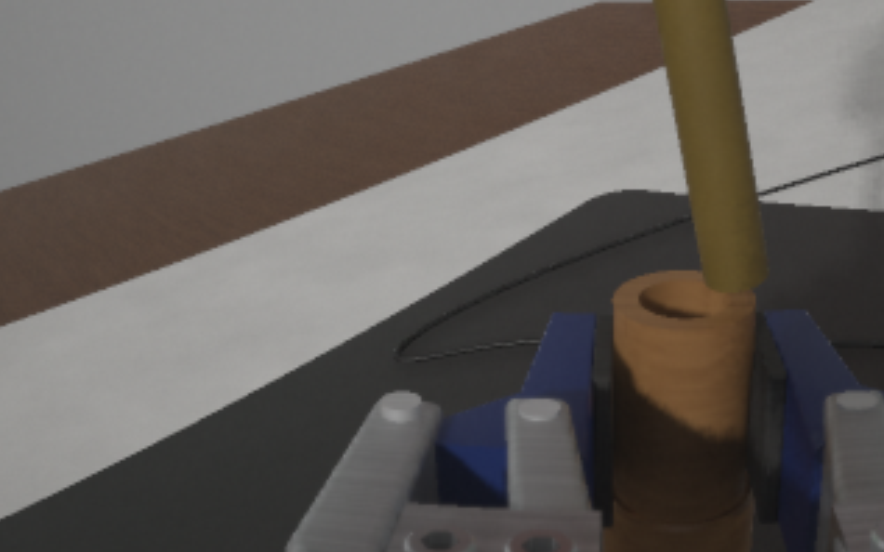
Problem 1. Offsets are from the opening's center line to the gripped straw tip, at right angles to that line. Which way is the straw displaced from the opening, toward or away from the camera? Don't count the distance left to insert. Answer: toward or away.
away
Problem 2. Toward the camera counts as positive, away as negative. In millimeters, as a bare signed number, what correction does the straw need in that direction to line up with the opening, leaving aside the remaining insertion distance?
3.5
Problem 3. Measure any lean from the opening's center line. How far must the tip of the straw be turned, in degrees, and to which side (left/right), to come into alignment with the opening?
10.0 degrees, left
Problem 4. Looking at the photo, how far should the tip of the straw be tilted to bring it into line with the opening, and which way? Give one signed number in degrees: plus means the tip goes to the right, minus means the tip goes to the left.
-10.0°
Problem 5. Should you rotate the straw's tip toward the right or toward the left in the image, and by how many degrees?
Toward the left, 10.0°
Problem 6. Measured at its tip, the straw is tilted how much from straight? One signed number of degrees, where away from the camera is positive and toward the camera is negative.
+6.2°
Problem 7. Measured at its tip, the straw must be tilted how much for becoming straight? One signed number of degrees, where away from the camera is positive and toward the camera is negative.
-6.2°
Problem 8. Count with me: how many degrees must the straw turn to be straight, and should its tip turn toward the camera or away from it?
6.2 degrees, toward the camera.
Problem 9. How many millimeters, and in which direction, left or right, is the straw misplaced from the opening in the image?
6.9 mm, right
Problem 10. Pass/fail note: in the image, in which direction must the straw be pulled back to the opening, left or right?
Left
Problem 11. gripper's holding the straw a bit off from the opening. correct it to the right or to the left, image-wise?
to the left
